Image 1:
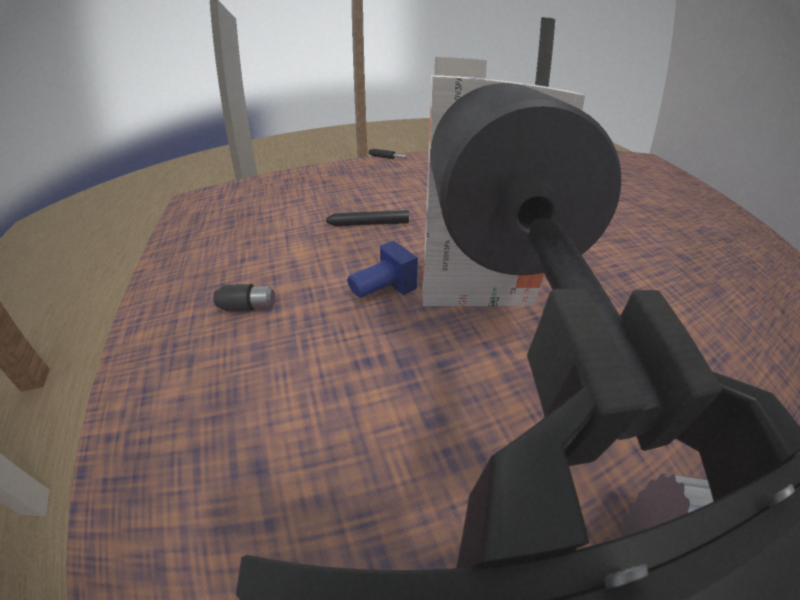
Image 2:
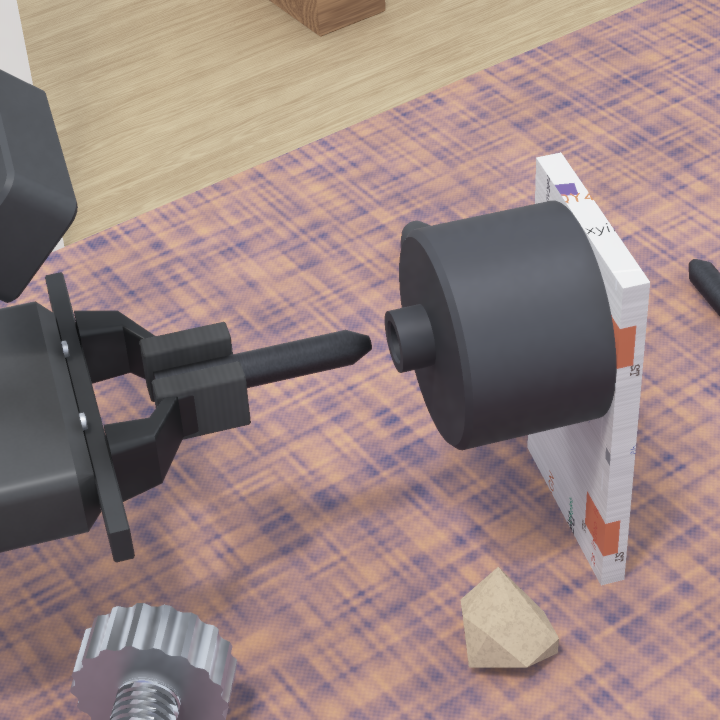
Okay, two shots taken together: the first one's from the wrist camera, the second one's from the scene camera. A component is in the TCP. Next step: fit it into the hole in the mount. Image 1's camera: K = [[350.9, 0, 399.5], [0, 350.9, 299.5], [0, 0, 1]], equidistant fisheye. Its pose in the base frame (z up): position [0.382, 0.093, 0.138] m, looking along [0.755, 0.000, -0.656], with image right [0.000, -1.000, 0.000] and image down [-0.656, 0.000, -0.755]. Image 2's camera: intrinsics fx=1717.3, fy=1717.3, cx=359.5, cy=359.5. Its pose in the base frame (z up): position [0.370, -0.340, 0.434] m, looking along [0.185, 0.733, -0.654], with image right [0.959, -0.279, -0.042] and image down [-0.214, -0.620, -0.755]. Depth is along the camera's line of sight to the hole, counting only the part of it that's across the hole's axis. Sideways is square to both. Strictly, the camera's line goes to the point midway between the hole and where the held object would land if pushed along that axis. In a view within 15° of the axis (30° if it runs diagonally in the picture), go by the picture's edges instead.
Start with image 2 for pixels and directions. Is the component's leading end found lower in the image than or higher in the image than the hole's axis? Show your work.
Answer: Leading end at [369, 342], hole at [393, 342]
Gap along the axis ≈ 7.1 mm
Pushed straight in, it lands at [391, 337]
Its miss has a component of 4.6 px toward the top of the picture
Scale that way ≈ 3.23 px/mm
Offset = 4.6 / 3.23 = 1.4 mm
Final answer: higher

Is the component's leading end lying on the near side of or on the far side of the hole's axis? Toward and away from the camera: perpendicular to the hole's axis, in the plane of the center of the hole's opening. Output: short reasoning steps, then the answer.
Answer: Image 2: leading end at [369, 342], hole at [393, 342]
Image 1: leading end at [538, 224], hole at [536, 215]
Let g be the gap along the axis, d the offset away from image 2's camera, and s the offset downward in image 2
s ≈ -1.4 mm
In image 2 it looks 7.2 mm out along the axis: 0.98 g + 0.21 d = 7.2
In image 1 it looks -1.2 mm across the axis (right is positive): -1.0 d - 0.02 s = -1.2
Solving: g = 7.1 mm, d = 1.2 mm
Final answer: far side
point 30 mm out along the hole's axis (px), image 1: [571, 270]
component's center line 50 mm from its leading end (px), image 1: [609, 350]
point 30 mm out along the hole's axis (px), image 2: [300, 362]
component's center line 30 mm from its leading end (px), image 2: [275, 363]
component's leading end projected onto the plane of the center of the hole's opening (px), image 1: [531, 214]

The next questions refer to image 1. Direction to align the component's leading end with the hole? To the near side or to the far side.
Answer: far side

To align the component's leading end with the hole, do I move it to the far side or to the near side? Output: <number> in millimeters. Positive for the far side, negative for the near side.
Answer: 1.4

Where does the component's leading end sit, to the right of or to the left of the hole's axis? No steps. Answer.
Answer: left

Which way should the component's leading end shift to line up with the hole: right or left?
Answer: right
